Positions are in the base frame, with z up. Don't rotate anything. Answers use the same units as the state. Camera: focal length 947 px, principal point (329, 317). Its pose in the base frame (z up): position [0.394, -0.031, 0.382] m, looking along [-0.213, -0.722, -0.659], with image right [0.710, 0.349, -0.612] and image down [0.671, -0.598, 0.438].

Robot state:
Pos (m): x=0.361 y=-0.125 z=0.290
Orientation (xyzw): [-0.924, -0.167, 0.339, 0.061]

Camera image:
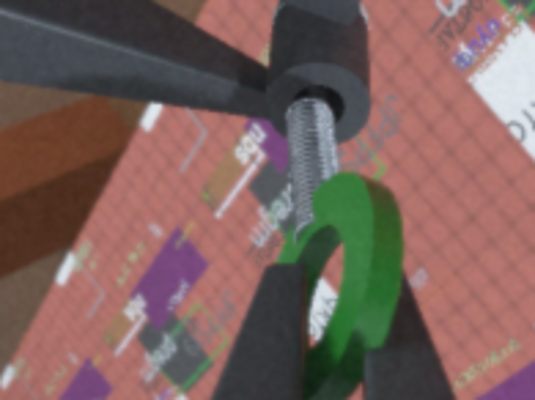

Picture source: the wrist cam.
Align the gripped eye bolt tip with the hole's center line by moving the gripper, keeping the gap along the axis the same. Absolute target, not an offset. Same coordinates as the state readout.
x=0.362 y=-0.125 z=0.289
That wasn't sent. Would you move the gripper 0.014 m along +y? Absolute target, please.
x=0.361 y=-0.111 z=0.290
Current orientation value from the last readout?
[-0.924, -0.167, 0.339, 0.061]
